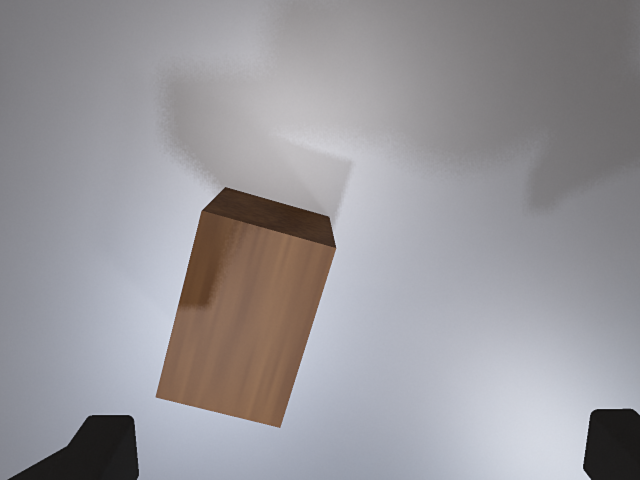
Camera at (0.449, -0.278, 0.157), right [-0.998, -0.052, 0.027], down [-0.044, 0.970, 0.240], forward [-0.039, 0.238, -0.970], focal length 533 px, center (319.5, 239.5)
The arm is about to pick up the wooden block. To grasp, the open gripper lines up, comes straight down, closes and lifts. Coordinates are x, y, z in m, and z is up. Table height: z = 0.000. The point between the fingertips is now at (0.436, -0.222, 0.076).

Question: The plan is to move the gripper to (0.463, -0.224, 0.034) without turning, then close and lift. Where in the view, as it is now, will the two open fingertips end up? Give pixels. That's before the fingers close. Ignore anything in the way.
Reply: (79, 332) and (397, 330)

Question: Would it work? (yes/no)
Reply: yes

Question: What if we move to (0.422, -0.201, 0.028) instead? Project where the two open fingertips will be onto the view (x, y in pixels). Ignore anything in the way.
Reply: (248, 406) and (534, 403)

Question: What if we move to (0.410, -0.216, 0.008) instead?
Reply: (296, 327) and (553, 325)

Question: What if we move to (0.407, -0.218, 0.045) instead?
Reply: (306, 384) and (638, 380)

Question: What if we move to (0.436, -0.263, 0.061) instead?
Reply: (155, 197) and (582, 197)
